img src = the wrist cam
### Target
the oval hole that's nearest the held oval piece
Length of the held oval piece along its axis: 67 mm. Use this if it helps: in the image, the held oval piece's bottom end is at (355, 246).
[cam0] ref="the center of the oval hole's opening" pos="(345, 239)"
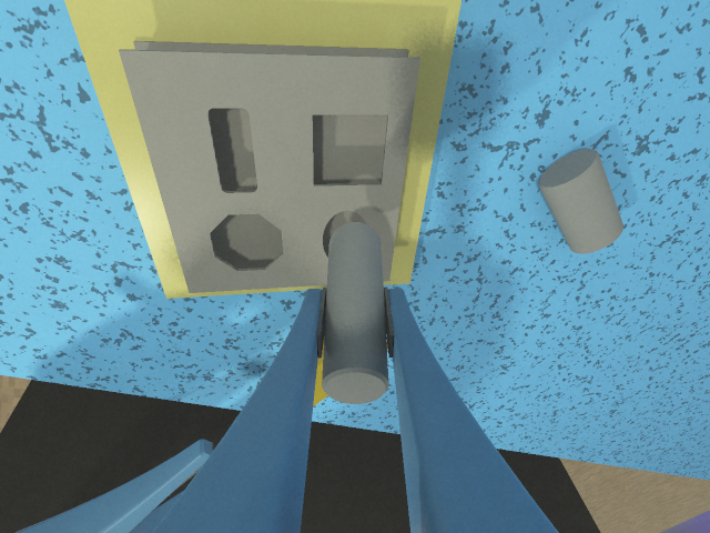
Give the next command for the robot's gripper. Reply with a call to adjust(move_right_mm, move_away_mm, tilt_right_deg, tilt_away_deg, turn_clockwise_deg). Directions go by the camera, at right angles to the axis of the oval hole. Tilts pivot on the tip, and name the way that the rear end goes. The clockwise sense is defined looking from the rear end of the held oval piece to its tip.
adjust(-3.8, 15.8, 11, -13, 4)
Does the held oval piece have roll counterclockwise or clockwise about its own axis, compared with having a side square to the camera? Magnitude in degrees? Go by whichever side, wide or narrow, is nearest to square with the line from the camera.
0°
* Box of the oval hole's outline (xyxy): [322, 210, 368, 265]
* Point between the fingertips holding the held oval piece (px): (355, 297)
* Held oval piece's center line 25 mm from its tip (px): (355, 291)
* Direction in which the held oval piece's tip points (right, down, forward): [0.00, -0.80, 0.60]
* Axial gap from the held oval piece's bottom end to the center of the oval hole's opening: 29.1 mm
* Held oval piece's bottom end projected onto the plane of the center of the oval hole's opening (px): (346, 213)
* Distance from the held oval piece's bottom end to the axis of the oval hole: 16.2 mm
